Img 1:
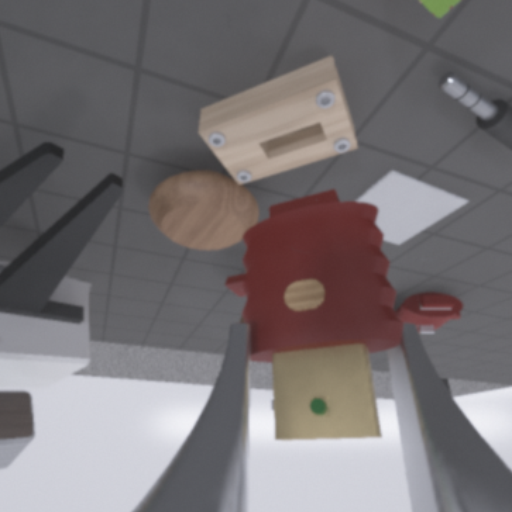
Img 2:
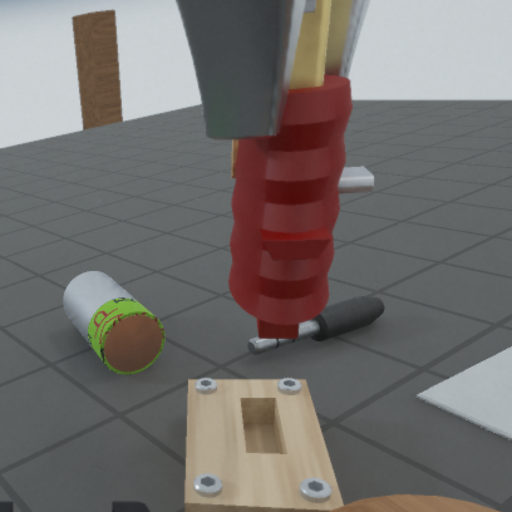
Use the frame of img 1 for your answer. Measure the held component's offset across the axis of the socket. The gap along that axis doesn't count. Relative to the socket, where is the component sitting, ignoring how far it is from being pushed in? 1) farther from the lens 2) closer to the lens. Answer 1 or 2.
1

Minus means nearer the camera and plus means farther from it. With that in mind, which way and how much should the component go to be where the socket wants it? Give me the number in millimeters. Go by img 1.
-0.9 mm

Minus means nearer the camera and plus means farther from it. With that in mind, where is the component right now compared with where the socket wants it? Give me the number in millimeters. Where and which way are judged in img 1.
+0.9 mm

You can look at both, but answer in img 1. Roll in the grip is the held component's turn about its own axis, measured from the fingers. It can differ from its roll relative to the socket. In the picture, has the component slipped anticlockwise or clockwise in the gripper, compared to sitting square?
anticlockwise

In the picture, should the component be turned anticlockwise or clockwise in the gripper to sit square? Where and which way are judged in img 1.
clockwise

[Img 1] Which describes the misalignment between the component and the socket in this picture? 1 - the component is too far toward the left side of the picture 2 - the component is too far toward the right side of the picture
2

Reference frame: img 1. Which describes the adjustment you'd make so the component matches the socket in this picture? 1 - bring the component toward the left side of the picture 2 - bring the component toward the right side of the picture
1
